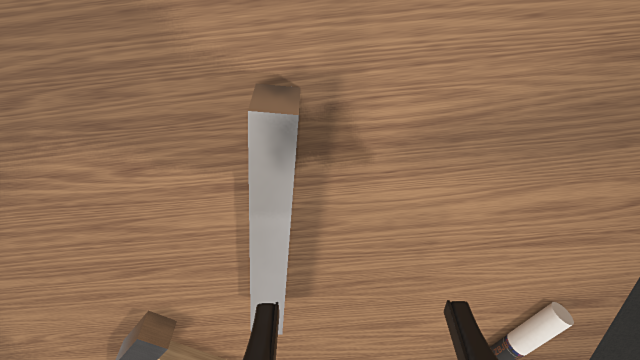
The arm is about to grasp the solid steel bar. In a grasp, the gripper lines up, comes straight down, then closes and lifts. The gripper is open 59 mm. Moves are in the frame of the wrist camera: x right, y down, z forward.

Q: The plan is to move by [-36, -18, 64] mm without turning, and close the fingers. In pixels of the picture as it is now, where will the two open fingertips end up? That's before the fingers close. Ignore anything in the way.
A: [223, 232] and [337, 231]

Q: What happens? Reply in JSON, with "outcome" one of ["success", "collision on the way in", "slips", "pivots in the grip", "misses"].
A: {"outcome": "success"}

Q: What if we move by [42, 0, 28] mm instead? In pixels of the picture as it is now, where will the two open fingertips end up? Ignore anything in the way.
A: [385, 286] and [523, 284]

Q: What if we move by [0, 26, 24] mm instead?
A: [285, 350] and [426, 349]

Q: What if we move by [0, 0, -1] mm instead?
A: [278, 308] and [445, 306]

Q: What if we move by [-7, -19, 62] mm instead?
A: [278, 231] and [393, 229]

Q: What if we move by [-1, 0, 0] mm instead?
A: [277, 307] and [443, 305]

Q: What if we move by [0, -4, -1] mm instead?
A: [278, 295] and [445, 293]
